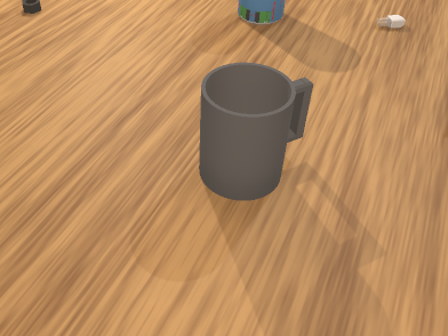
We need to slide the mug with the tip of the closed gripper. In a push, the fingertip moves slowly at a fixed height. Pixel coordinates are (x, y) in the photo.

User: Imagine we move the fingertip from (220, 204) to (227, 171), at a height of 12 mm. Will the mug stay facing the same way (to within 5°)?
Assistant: No
